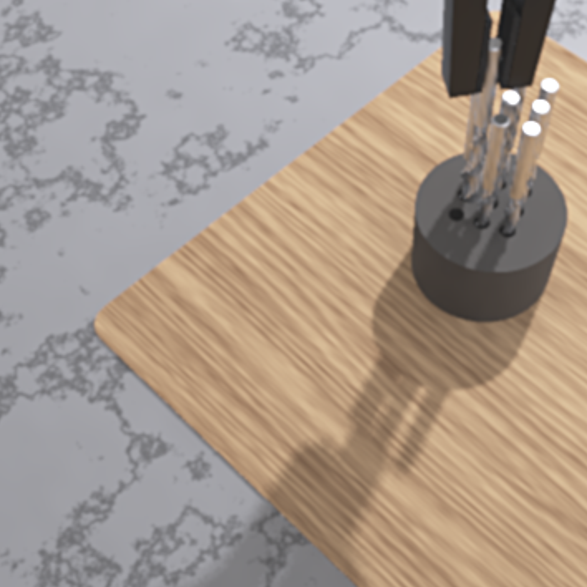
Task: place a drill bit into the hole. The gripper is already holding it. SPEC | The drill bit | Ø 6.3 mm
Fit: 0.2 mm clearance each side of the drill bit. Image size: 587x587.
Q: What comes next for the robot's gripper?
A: Shift the drill bit 4.8 mm left and 2.9 mm closer to the camera. Then slide it straight in.

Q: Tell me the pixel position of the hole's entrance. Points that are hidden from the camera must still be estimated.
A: [456, 214]

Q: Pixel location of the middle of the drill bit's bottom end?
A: [470, 200]

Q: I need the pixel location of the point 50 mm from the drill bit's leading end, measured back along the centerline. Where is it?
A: [484, 105]

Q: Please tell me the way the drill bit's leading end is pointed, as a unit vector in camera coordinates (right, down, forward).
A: [0.00, 0.48, 0.88]

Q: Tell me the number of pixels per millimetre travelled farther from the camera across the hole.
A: 2.0

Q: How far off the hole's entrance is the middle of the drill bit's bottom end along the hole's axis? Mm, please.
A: 6.5 mm

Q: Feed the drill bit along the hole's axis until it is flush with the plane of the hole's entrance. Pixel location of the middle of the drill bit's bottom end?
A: [469, 210]
